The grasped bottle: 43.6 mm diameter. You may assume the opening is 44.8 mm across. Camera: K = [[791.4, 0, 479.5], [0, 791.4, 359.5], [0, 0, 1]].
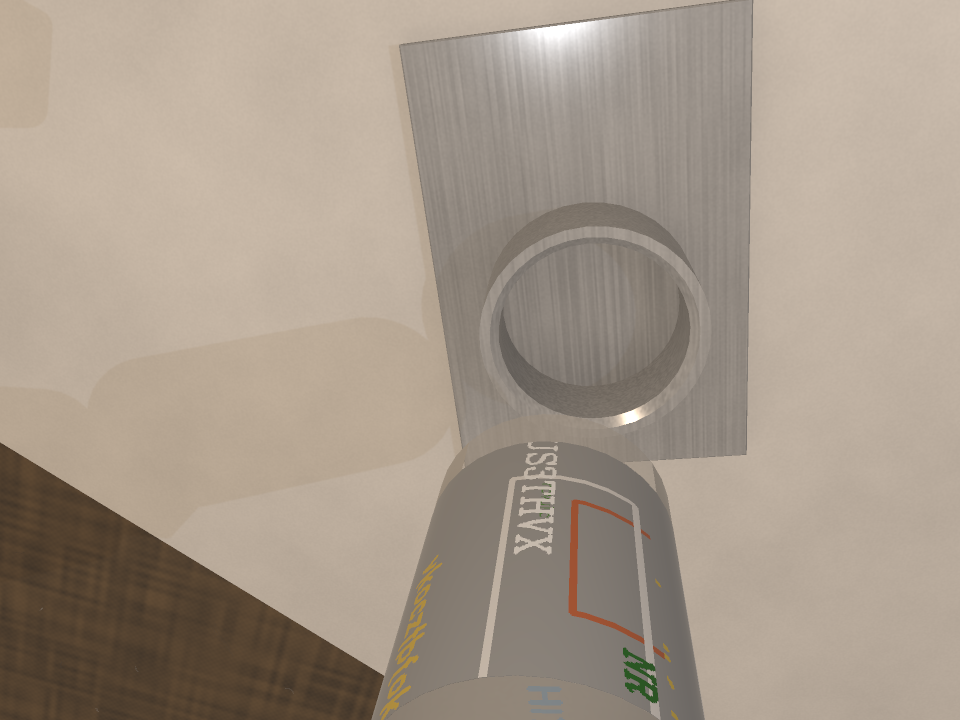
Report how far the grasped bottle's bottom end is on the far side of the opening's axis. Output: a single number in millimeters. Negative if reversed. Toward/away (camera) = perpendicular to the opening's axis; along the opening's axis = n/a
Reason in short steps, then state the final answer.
Leading end at [552, 509], opening at [593, 338]
Gap along the axis ≈ 44.9 mm
Pushed straight in, it lands at [553, 400]
Its miss has a component of 60.1 px away from the camera
Scale that way ≈ 3.78 px/mm
Offset = 60.1 / 3.78 = 15.9 mm
Final answer: 15.9
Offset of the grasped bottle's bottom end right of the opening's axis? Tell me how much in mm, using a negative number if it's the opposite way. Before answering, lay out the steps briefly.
Leading end at [552, 509], opening at [593, 338]
Gap along the axis ≈ 44.9 mm
Pushed straight in, it lands at [553, 400]
Its miss has a component of 43.5 px left
Scale that way ≈ 4.22 px/mm
Offset = 43.5 / 4.22 = 10.3 mm
Final answer: -10.3
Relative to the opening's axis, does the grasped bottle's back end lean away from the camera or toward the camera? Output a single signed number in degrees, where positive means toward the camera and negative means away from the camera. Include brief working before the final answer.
If it were straight, the grasped bottle would be seen about 36° from end-on
It's seen about 35° from end-on
Its back end leans 36 - 35 = 1° toward the camera, so its leading end points away from the camera
Final answer: 1
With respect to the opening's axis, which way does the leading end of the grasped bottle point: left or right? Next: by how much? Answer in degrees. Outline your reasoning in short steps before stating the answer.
Leading end at [552, 509]
30 mm back along its center line: [545, 619]
If it were straight, that would be at [552, 621]
The difference has a component of 6.5 px left
At about 6.34 px/mm, that's 6.5 / 6.34 = 1.0 mm
Its back end leans asin(1.0 / 30) = 2° that way, so its leading end points right
Final answer: 2° right
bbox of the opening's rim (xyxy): [498, 246, 690, 421]
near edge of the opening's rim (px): [590, 246]
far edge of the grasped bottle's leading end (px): [557, 590]
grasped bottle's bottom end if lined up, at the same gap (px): [604, 435]
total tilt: 2°
